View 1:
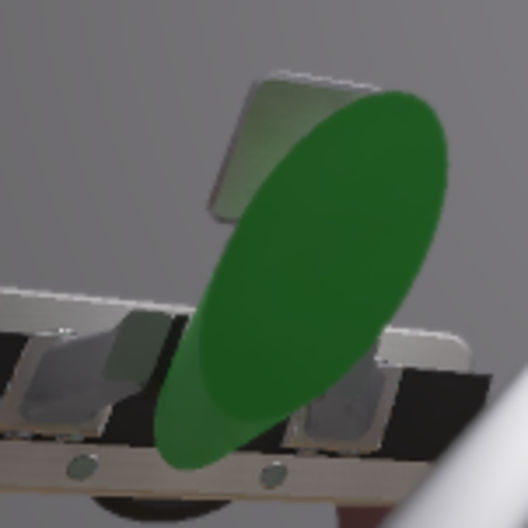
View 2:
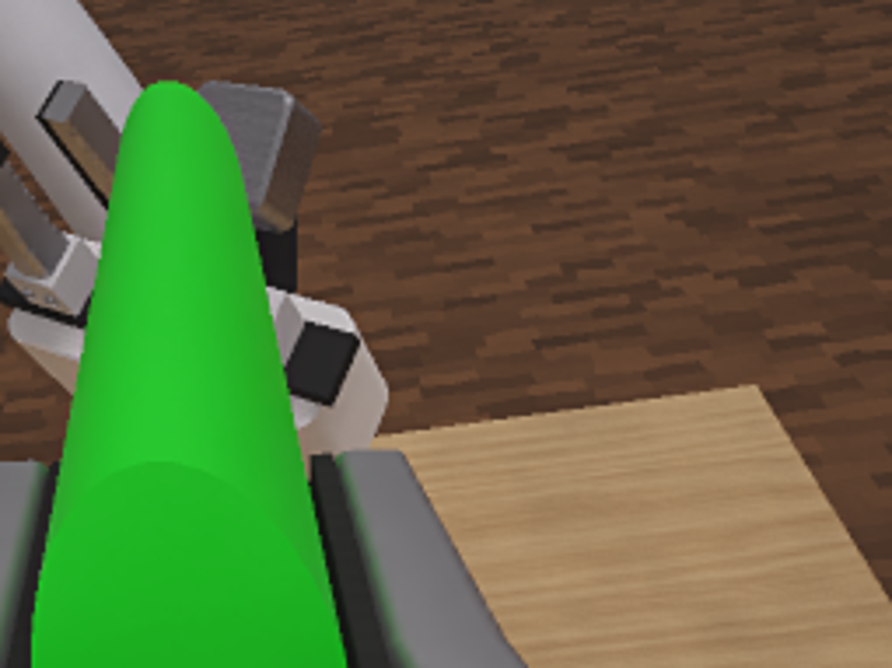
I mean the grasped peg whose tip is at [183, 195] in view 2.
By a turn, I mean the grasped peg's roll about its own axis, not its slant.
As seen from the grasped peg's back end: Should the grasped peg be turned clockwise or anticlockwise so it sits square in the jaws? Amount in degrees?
9° clockwise
